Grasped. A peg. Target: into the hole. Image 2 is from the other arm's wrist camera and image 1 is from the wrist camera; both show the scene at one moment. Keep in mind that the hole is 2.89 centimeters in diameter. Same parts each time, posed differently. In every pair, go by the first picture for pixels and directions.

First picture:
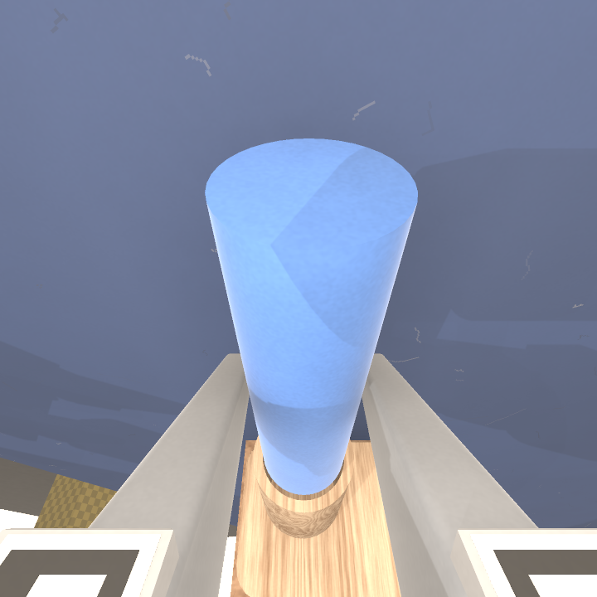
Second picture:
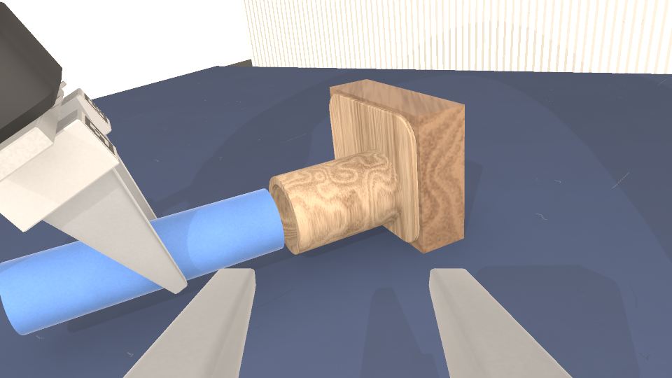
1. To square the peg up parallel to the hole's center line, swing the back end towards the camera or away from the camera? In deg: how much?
0 degrees

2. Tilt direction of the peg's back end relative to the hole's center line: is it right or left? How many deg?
0 degrees

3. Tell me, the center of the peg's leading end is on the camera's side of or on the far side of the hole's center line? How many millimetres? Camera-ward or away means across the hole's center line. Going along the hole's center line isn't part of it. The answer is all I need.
camera's side, 0.4 mm

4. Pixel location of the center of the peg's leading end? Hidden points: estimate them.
[303, 450]

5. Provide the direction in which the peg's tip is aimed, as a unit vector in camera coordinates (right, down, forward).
[0.00, 0.68, 0.74]

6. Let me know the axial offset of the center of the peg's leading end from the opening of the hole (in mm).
5.4 mm

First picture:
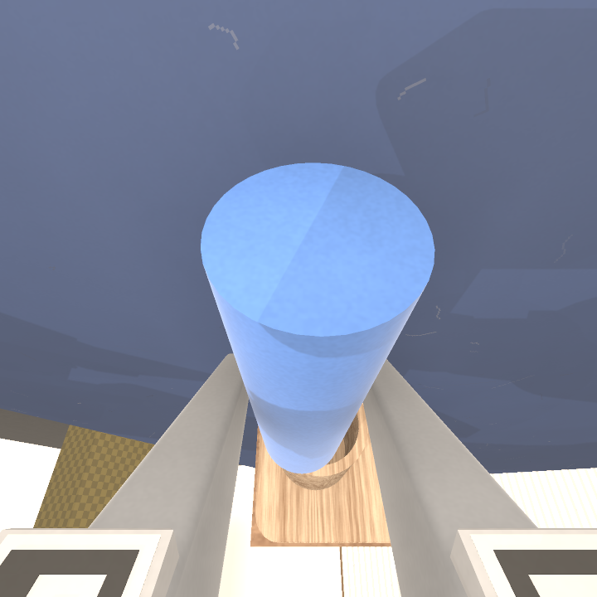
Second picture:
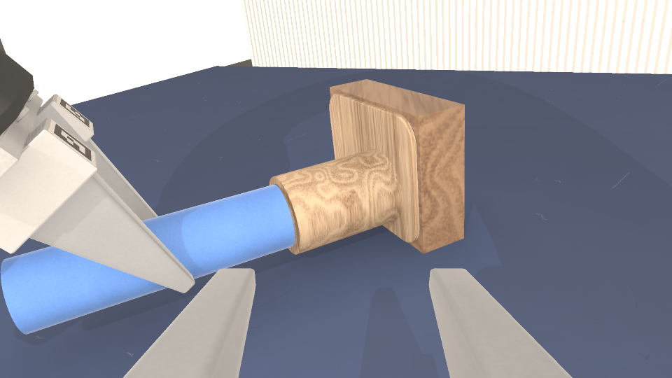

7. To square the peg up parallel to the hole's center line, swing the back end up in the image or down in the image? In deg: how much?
0 degrees

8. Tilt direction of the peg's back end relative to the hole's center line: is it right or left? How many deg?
right, 1 degree

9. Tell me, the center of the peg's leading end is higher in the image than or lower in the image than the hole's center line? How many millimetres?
lower, 3.7 mm

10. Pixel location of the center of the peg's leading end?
[301, 431]

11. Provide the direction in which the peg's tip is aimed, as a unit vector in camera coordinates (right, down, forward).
[-0.01, 0.55, 0.83]

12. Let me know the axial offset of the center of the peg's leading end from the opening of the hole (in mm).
2.6 mm

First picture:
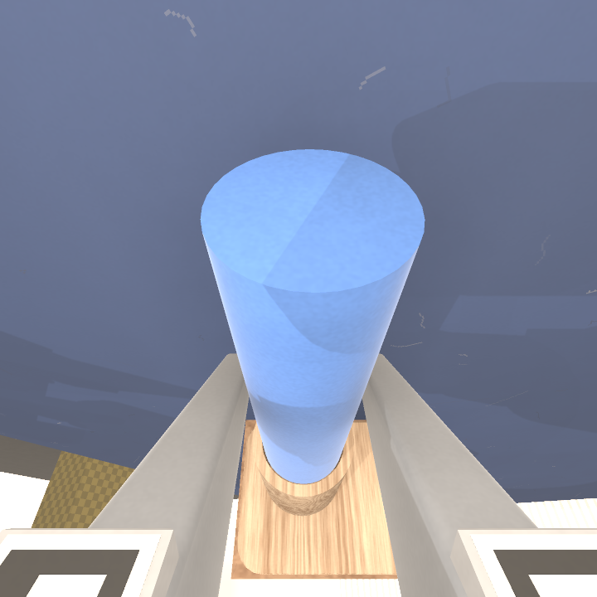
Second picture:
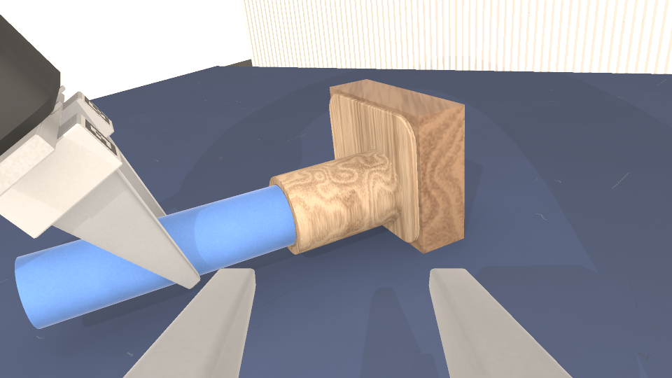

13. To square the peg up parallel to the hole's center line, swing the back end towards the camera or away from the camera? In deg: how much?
0 degrees

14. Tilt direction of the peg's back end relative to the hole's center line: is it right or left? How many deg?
0 degrees

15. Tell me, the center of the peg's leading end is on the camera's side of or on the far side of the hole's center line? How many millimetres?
camera's side, 0.5 mm

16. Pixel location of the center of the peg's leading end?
[303, 440]

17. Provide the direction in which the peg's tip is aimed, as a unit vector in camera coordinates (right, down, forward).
[0.00, 0.61, 0.79]

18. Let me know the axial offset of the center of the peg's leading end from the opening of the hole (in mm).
0.2 mm
